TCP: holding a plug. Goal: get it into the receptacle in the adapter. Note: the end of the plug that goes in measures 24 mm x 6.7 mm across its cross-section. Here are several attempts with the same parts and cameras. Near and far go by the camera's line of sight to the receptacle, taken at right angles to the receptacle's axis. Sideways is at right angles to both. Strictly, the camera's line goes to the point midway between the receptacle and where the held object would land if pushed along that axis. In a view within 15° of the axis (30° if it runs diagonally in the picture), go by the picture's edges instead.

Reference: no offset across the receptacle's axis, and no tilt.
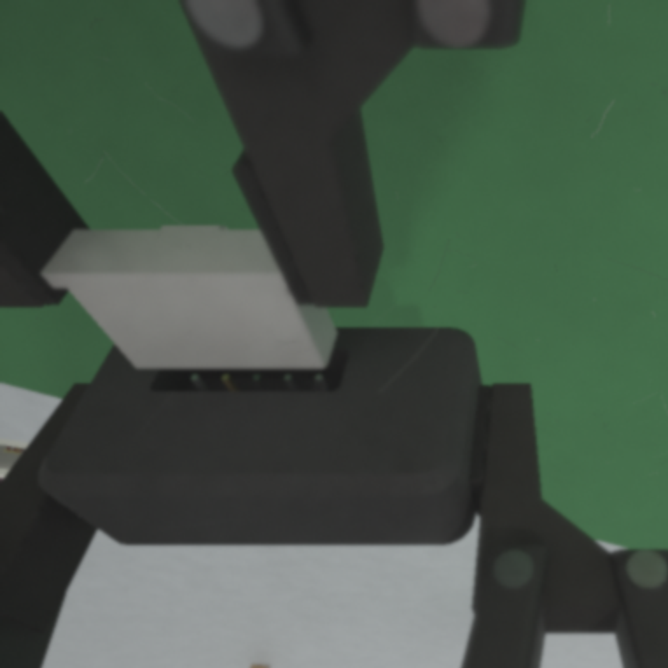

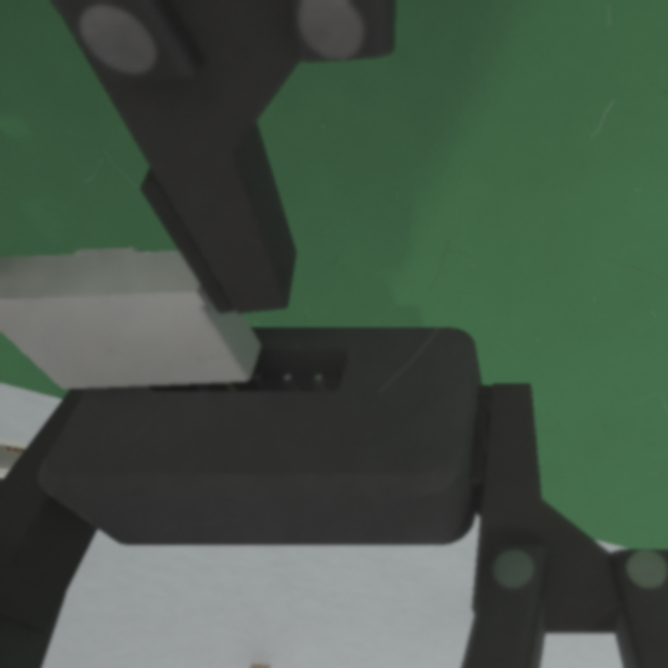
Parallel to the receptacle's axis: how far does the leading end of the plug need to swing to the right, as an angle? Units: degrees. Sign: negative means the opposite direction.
0
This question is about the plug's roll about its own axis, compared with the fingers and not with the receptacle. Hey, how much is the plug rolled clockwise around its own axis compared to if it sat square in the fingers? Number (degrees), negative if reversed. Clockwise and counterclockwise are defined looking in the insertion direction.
6
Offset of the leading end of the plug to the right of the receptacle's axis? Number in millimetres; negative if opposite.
-8.4
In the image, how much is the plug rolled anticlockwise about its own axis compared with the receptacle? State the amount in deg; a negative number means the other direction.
3
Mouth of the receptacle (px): (251, 370)

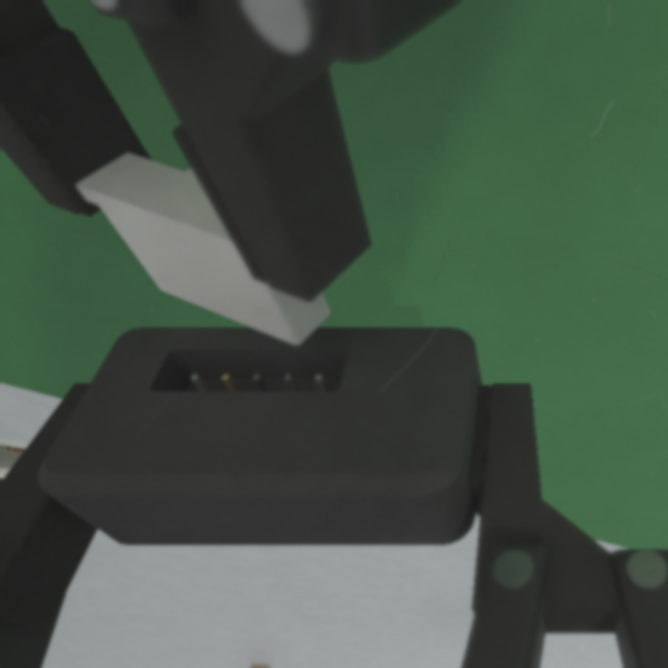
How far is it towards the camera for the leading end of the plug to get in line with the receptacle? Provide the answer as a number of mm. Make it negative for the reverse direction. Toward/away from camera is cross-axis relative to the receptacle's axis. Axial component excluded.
4.9
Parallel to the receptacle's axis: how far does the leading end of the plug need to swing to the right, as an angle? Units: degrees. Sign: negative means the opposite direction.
-1
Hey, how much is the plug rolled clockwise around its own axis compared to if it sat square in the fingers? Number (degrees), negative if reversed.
0
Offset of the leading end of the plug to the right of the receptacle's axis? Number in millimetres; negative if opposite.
3.6
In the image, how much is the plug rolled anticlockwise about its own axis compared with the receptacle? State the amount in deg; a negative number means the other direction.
-26
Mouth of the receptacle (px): (251, 370)

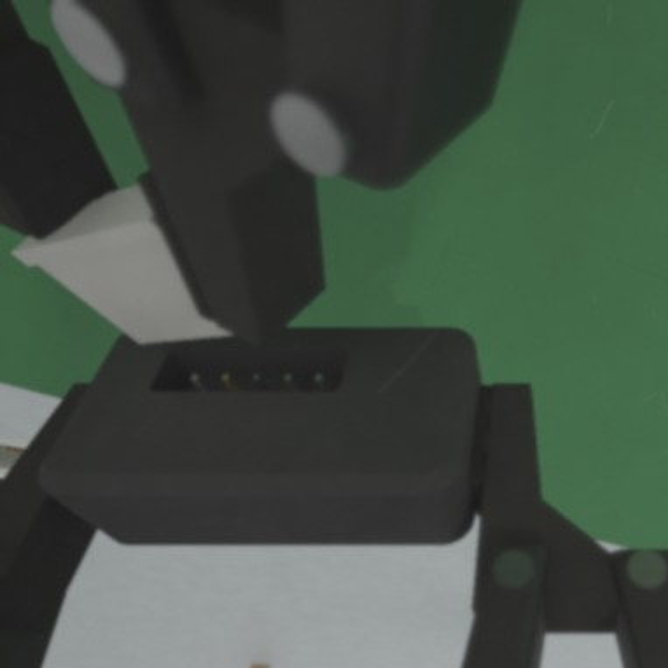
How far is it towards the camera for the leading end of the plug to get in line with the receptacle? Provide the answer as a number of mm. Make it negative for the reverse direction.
1.8
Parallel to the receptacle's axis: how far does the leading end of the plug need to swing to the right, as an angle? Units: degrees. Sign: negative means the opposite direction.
-15
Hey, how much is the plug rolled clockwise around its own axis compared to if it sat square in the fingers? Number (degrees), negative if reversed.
-11
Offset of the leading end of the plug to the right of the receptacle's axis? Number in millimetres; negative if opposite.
-0.6
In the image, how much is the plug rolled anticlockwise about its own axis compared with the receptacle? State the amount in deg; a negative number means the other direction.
-15
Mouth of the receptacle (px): (251, 370)

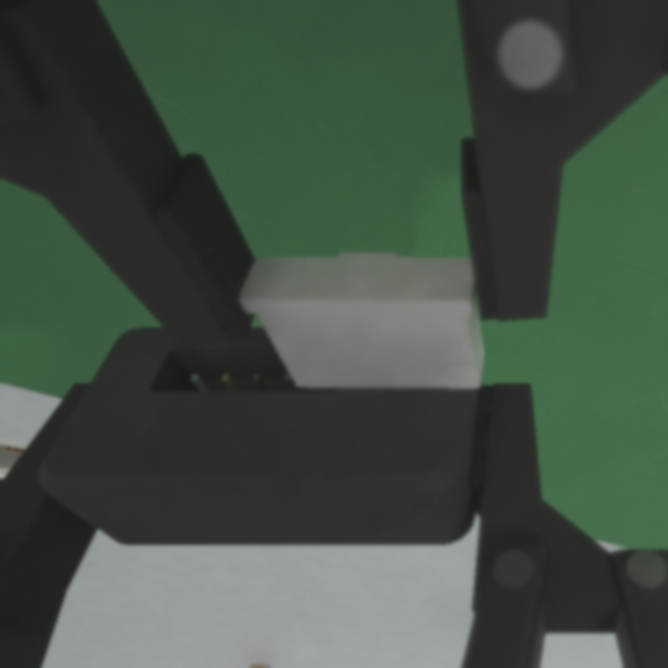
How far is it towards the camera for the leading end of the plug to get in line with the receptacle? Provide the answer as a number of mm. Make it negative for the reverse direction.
-9.8
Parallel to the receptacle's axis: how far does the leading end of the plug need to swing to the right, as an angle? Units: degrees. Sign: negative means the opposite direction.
0
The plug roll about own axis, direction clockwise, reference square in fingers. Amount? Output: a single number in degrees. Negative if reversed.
7
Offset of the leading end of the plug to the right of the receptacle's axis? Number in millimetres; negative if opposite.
16.0
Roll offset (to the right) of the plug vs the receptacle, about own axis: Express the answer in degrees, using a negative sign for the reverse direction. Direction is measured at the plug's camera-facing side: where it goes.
0
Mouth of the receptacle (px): (251, 370)
